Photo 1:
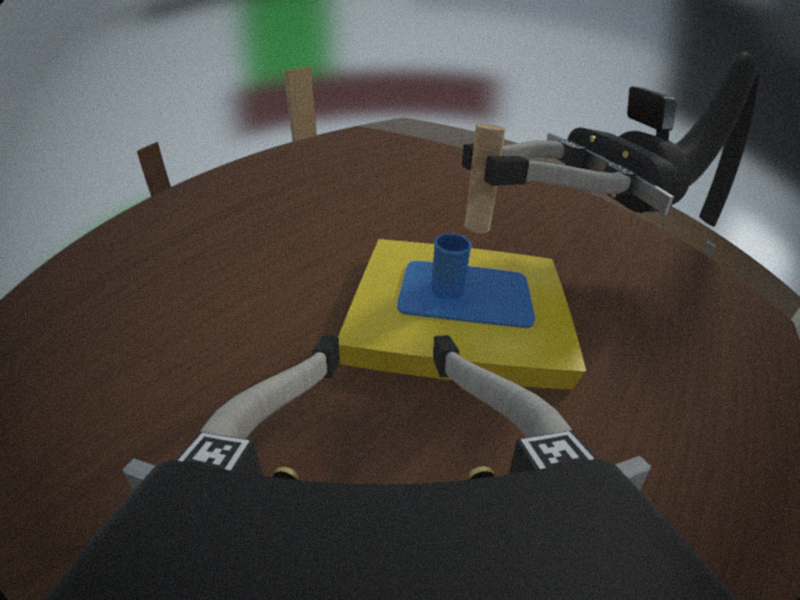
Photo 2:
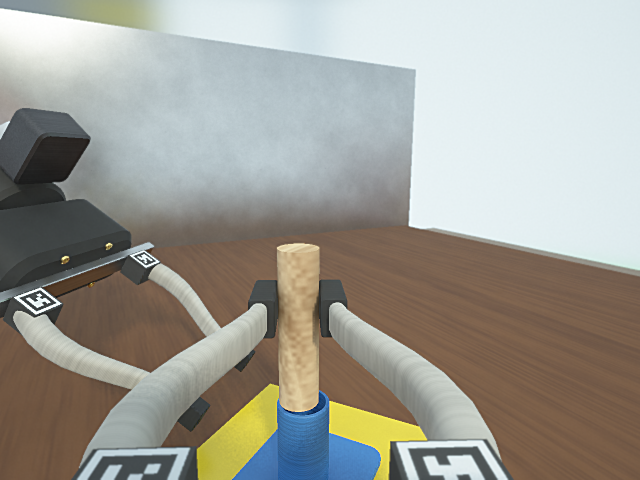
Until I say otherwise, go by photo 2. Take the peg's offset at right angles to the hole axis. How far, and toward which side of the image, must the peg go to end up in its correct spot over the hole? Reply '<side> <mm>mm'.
right 2mm
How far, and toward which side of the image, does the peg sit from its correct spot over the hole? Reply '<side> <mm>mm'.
left 2mm
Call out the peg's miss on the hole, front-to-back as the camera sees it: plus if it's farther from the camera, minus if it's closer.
-15 mm
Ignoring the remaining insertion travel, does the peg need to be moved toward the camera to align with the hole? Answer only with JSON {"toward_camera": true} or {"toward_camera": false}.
{"toward_camera": false}
